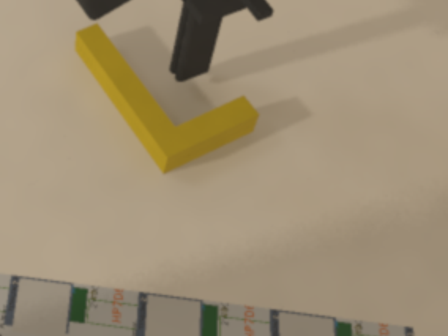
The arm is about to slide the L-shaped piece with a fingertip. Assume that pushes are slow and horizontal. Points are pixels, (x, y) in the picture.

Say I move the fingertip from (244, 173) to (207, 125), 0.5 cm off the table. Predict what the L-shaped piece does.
It slides, and turns counterclockwise by about 5° (seen from above).
